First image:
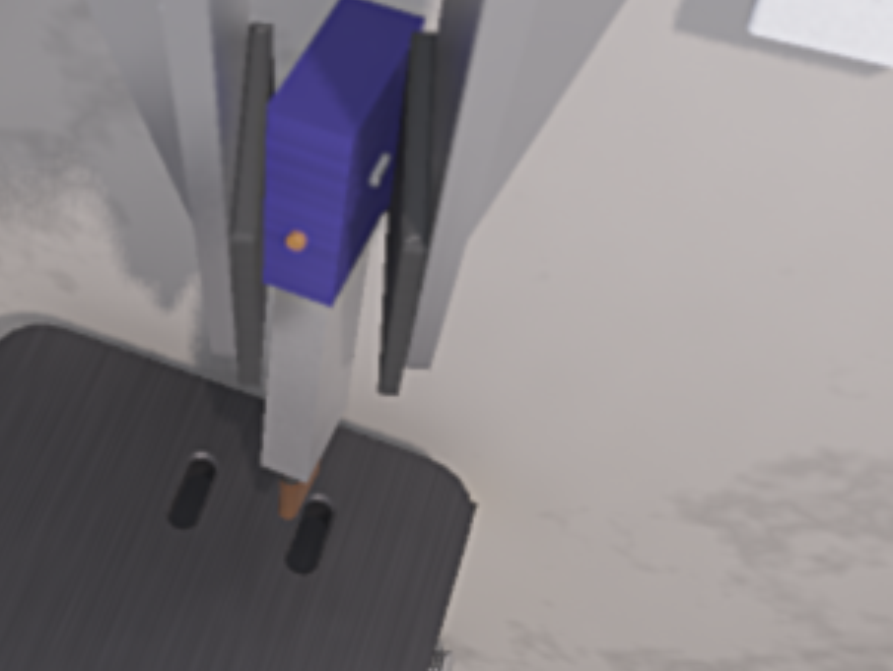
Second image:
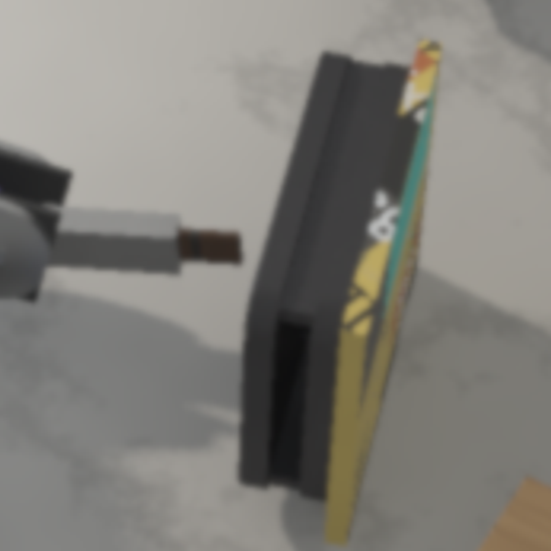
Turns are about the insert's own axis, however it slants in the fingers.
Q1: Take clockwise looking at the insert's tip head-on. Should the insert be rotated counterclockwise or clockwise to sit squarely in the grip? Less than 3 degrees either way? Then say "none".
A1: Clockwise

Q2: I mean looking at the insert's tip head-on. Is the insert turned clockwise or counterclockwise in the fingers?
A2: Counterclockwise

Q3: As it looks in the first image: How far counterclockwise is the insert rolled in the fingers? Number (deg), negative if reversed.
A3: -20
